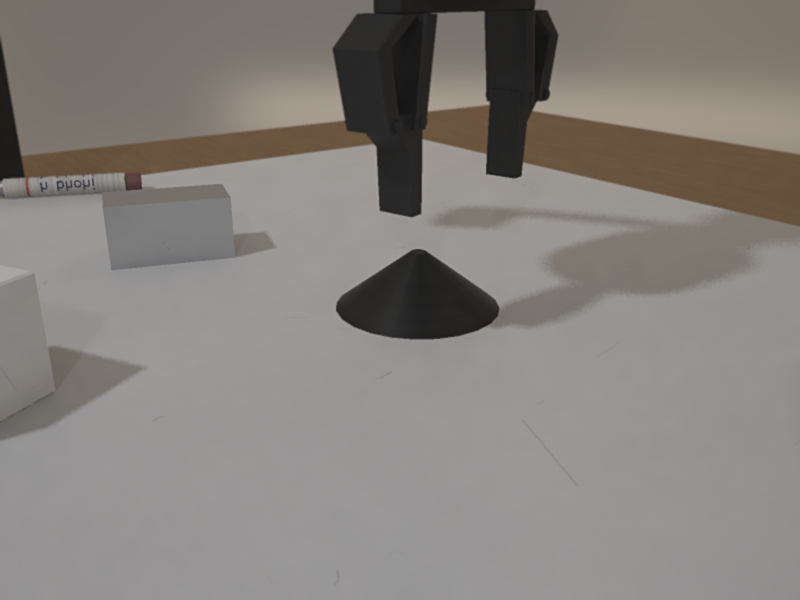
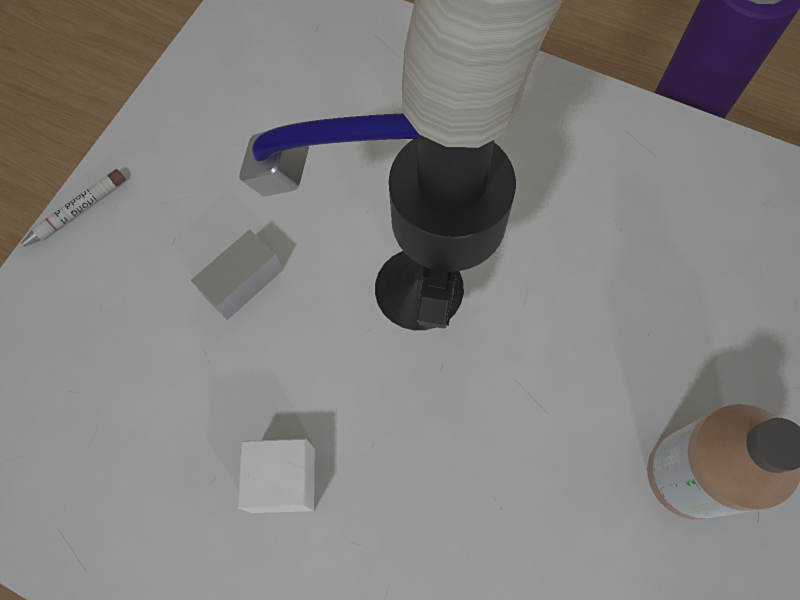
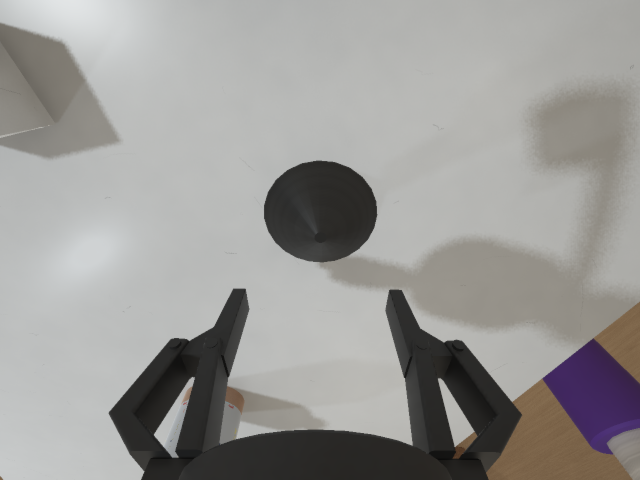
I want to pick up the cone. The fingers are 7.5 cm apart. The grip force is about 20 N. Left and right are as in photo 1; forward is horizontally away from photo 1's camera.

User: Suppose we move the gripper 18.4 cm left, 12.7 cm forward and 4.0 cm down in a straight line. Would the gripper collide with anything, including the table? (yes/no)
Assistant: yes
